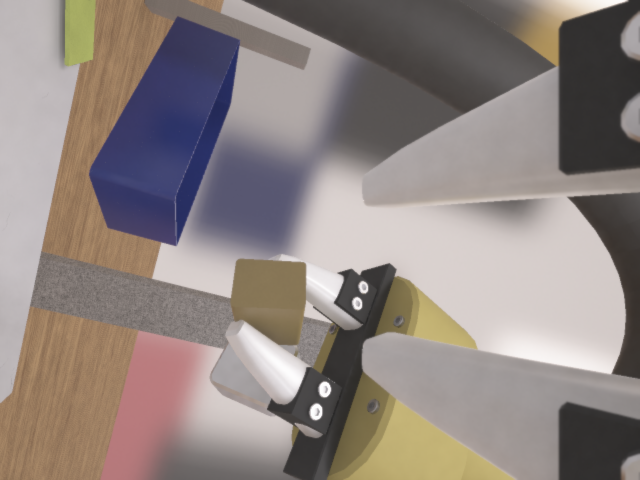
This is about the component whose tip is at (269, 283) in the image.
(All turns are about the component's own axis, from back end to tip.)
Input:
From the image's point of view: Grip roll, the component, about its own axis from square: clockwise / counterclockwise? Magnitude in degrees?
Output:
Counterclockwise, 22°
